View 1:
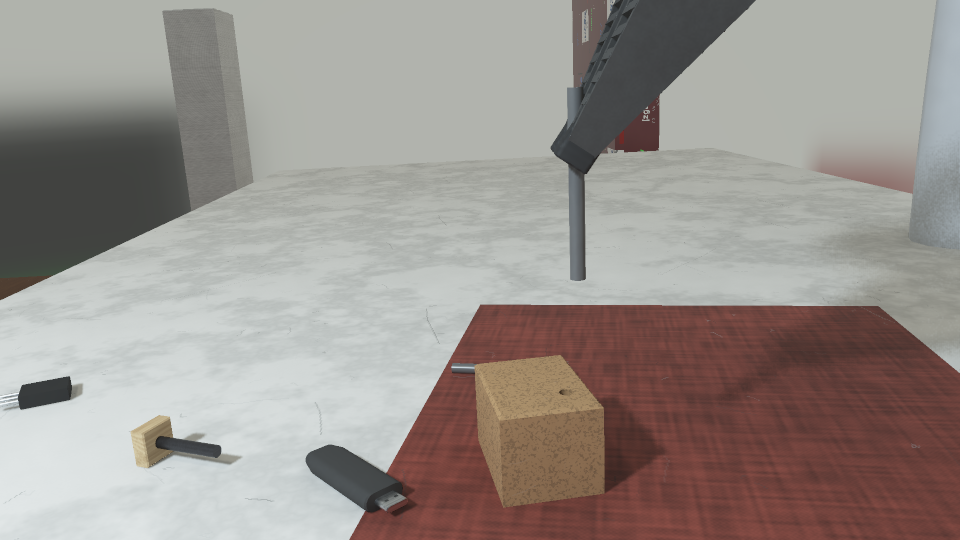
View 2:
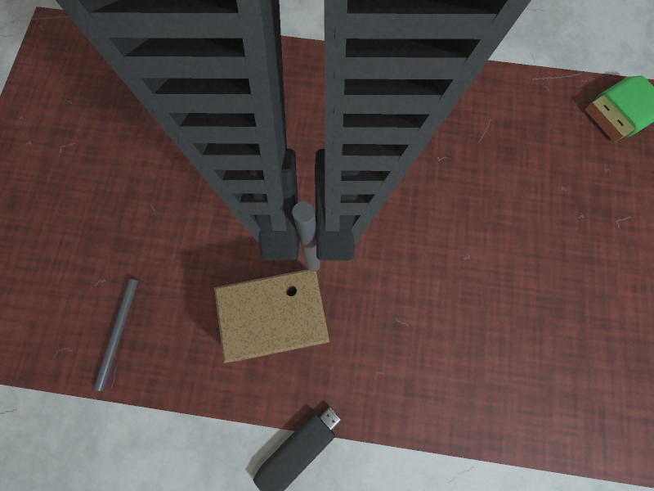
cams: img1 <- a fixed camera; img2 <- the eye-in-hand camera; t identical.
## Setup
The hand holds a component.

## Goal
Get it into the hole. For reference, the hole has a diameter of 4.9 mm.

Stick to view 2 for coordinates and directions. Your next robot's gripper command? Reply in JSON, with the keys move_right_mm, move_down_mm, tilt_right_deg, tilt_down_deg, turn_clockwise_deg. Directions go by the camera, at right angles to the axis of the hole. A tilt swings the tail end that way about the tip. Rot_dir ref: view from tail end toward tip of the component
{"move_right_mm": -11.5, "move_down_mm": 3.1, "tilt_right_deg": 0, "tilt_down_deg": 0, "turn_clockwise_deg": 0}
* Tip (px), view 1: [578, 278]
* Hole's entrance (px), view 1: [566, 392]
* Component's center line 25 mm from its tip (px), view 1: [576, 195]
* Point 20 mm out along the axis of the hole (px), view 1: [565, 334]
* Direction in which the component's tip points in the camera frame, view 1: [0.05, 0.97, 0.24]
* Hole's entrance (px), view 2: [291, 290]
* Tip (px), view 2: [313, 265]
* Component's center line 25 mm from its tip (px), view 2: [310, 247]
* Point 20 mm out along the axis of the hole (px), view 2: [286, 283]
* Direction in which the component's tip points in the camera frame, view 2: [0.01, 0.25, 0.97]
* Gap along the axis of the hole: 41 mm
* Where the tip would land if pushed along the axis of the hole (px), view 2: [316, 283]
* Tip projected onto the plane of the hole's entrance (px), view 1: [579, 406]

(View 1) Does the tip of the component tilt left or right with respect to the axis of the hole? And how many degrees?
0°
